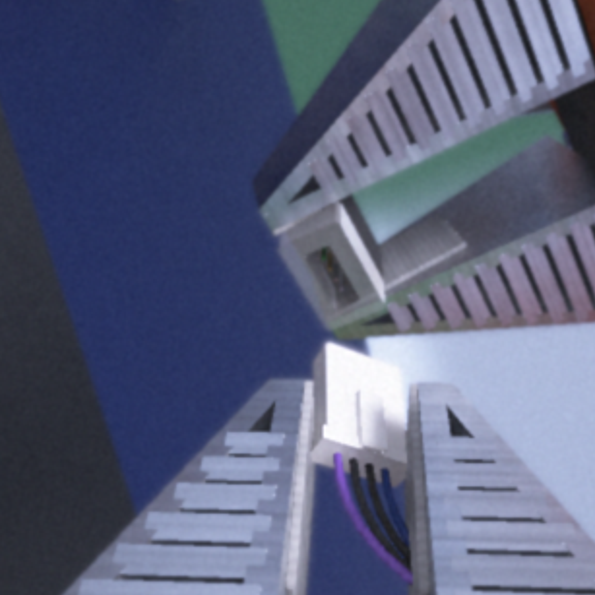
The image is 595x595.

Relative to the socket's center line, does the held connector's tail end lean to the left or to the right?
Right
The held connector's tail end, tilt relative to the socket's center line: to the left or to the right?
Right
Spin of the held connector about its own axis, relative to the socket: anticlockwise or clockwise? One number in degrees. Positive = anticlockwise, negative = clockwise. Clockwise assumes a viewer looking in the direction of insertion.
+36
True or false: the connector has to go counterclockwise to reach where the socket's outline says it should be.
False.
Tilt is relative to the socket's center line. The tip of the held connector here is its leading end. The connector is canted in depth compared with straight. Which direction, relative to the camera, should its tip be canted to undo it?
Away from the camera
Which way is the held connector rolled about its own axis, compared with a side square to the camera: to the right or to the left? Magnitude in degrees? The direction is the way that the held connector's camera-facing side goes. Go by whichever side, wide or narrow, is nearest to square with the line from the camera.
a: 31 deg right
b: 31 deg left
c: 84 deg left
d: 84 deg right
a
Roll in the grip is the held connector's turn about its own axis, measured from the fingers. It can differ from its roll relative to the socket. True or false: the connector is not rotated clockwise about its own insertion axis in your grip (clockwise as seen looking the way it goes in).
False
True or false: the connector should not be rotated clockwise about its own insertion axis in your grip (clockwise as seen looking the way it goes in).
True
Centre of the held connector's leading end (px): (356, 364)
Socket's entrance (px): (332, 278)
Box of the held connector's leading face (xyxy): [312, 340, 400, 387]
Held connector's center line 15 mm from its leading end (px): (360, 440)
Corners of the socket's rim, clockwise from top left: (303, 256), (329, 244), (361, 300), (335, 310)
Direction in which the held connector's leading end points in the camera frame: [-0.01, -0.67, 0.75]
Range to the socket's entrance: 14.8 cm
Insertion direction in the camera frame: [0.02, -0.54, 0.84]
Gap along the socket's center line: 28 mm
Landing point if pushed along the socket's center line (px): (355, 275)
